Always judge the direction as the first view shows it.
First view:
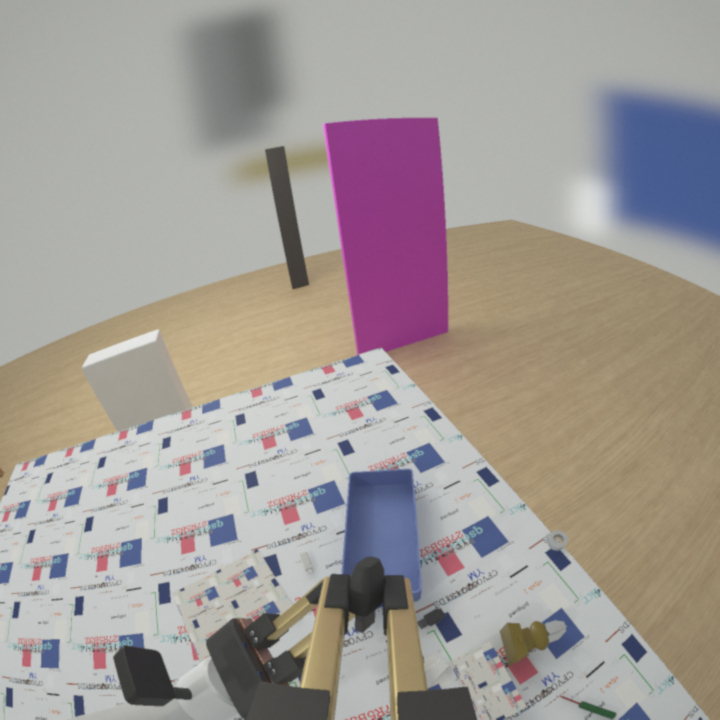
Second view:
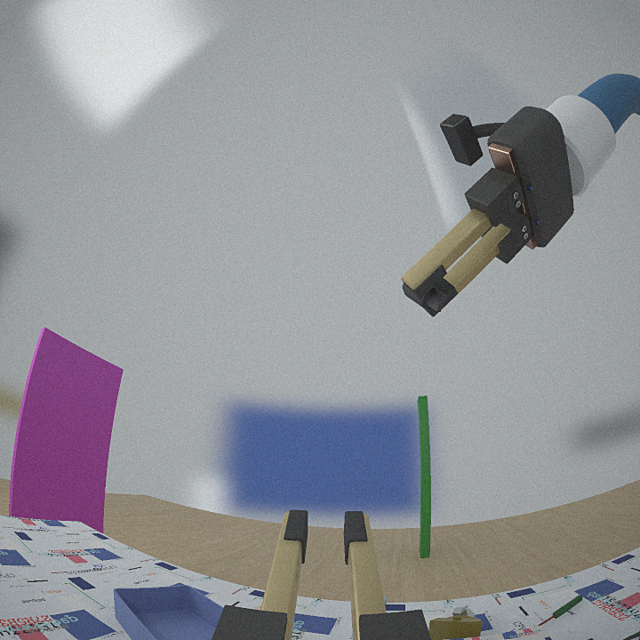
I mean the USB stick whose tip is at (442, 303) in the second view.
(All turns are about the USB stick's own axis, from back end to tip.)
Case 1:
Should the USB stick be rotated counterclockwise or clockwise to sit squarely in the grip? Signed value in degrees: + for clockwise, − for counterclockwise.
-30
